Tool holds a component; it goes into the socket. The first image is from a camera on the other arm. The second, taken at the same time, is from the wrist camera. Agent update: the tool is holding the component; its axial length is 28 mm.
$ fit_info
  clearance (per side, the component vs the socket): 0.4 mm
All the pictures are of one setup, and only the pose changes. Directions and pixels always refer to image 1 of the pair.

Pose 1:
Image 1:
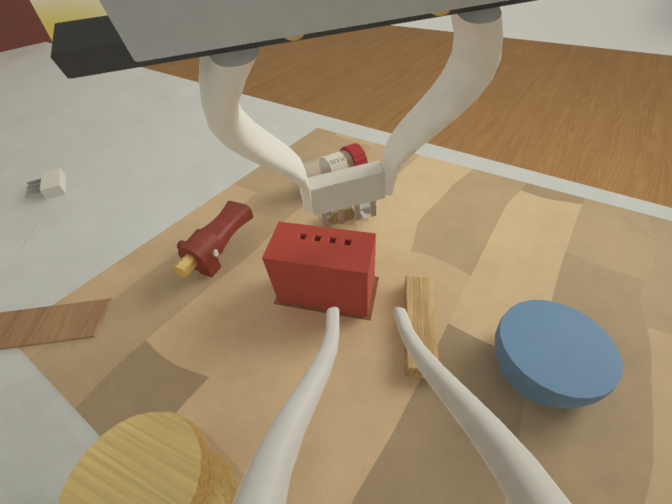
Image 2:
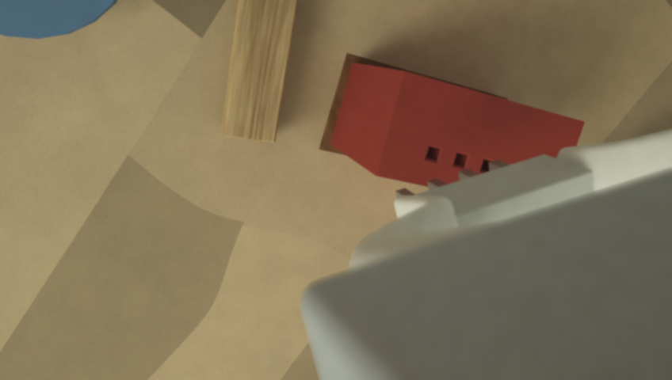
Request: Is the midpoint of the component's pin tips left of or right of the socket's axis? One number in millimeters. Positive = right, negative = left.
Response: 13

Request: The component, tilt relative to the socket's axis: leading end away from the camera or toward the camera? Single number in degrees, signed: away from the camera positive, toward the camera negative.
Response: -1.0

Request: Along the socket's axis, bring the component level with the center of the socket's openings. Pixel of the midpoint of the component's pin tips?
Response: (350, 236)

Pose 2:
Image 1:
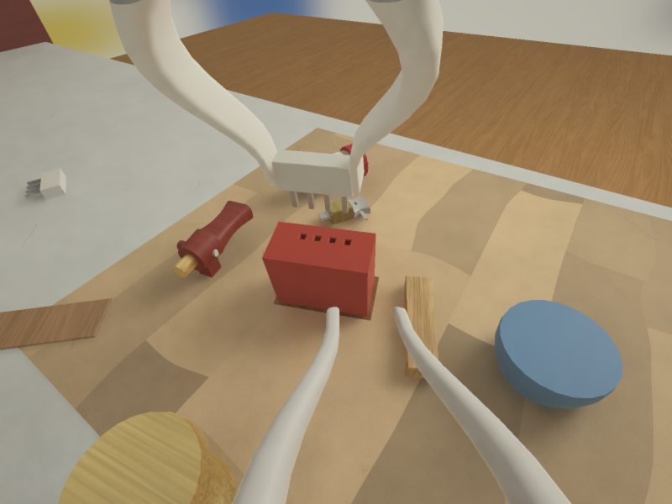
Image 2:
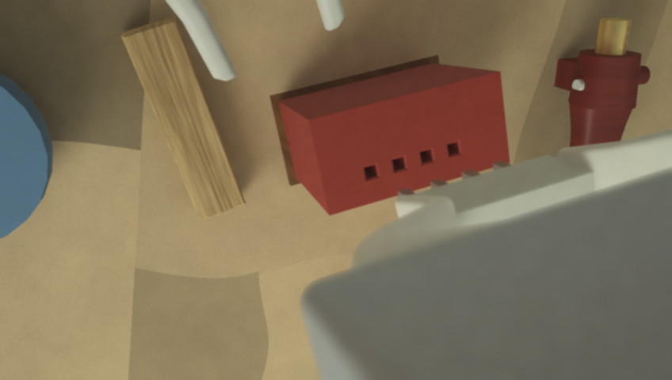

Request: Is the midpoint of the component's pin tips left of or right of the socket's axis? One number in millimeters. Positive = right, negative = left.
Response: 0

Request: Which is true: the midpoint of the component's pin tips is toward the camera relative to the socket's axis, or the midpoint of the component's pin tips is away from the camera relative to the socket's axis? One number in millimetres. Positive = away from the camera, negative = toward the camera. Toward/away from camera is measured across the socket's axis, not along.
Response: 0

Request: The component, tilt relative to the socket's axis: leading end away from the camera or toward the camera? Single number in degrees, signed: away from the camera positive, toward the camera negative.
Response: 0.0

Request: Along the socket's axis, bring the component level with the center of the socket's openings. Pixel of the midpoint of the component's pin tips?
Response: (324, 239)

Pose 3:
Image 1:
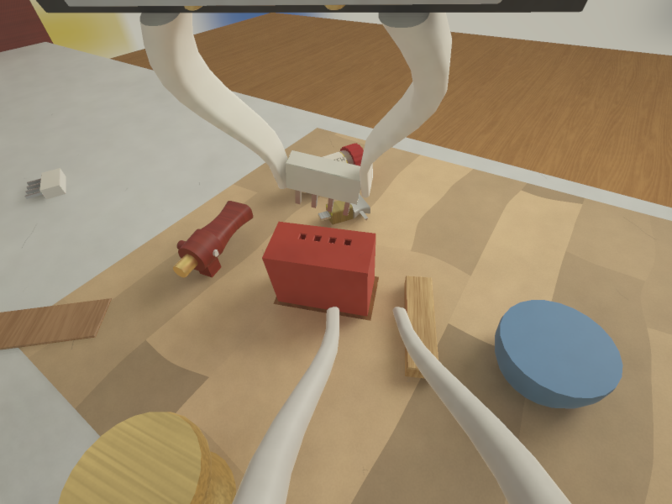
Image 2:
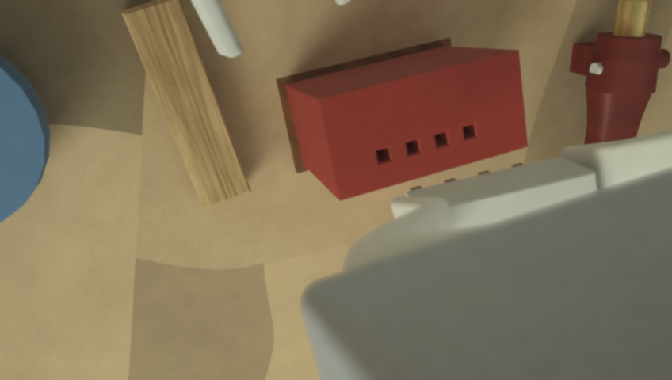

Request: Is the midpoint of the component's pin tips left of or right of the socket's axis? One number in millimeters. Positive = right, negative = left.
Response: 1

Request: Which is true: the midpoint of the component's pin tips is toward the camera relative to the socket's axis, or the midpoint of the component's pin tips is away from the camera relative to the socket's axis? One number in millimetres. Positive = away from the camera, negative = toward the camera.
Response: 6

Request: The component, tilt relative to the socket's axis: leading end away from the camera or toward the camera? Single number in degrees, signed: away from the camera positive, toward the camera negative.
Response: 6.7

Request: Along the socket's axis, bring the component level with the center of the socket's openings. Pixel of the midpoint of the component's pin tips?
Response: (325, 230)

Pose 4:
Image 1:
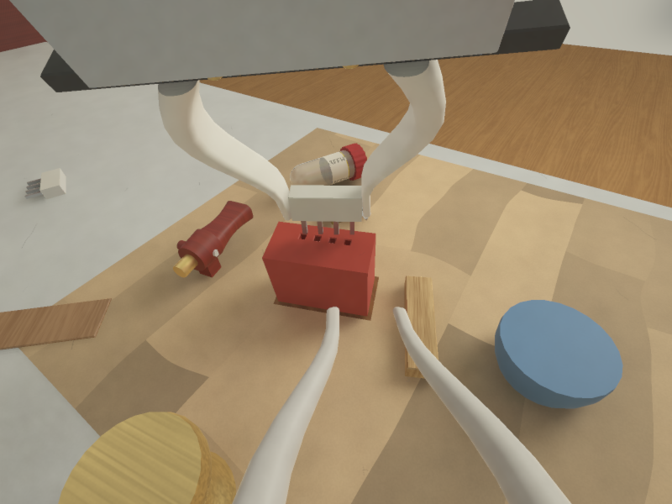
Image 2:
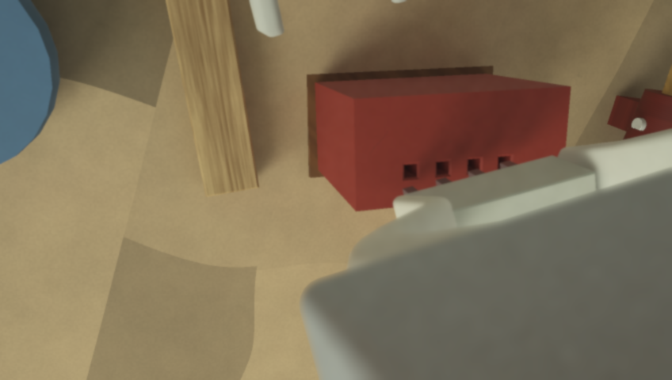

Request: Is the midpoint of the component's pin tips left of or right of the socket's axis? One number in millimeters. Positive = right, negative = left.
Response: 2

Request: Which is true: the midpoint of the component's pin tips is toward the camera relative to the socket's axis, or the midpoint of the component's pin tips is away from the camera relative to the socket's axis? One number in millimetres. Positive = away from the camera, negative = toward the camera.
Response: 1

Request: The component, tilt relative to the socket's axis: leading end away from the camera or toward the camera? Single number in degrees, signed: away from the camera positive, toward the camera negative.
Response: 0.6

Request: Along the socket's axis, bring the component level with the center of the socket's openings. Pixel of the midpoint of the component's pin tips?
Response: (329, 236)

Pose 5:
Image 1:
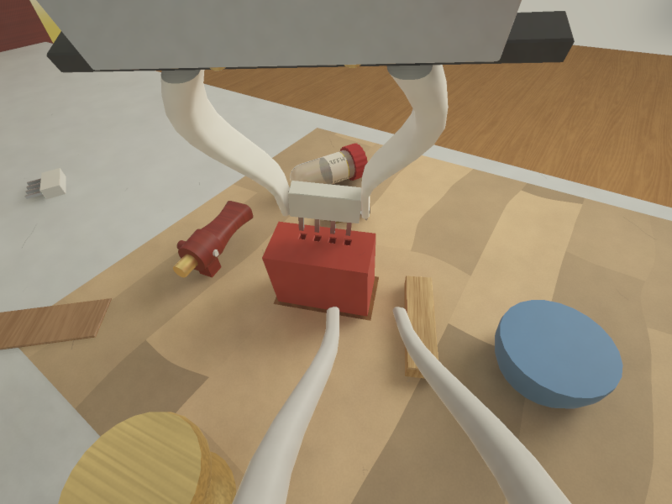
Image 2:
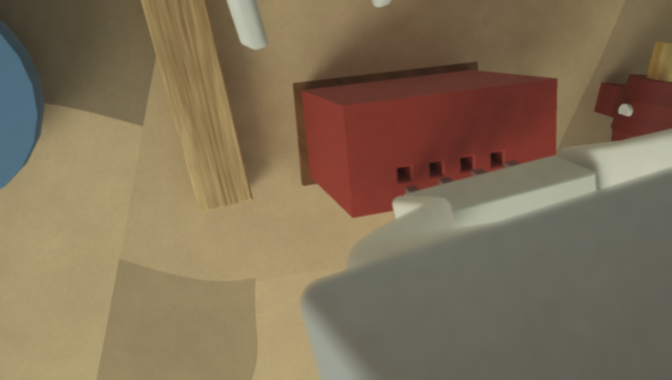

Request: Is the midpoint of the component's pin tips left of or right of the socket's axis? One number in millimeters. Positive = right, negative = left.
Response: 1

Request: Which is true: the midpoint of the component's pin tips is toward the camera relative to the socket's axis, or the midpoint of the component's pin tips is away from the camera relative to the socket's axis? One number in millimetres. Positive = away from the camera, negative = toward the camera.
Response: 2

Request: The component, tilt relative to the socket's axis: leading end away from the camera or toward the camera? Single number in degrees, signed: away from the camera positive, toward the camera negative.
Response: 1.0

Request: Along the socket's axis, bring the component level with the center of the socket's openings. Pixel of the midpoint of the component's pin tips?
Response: (325, 236)

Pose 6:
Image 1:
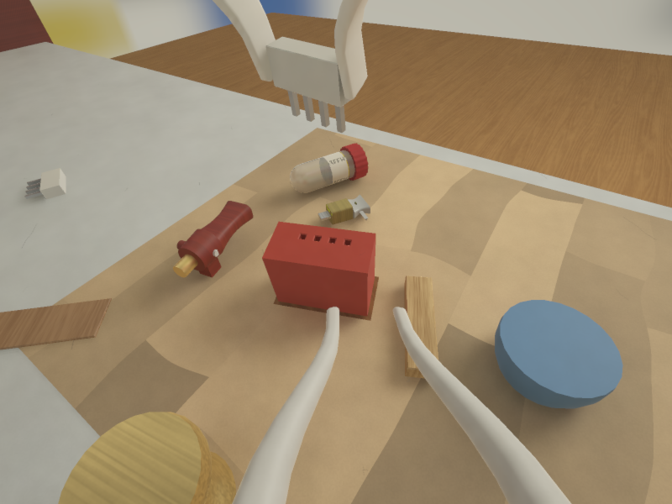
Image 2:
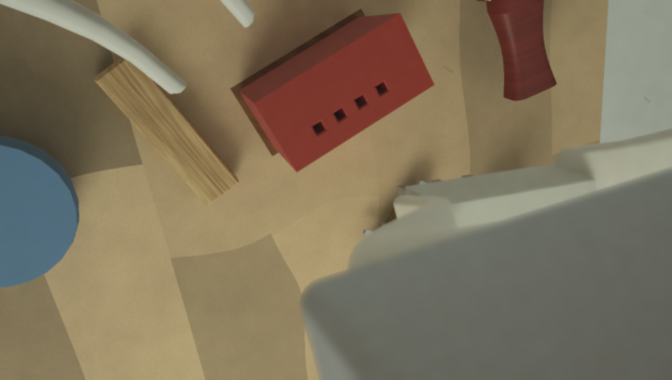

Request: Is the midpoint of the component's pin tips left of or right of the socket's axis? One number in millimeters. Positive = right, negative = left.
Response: 4

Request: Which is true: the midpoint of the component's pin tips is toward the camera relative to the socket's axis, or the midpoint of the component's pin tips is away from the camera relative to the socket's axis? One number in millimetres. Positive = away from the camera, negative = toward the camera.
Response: 11

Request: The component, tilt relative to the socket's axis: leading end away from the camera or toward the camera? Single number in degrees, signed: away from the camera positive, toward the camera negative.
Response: 0.6

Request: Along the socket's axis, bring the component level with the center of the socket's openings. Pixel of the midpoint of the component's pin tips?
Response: (329, 222)
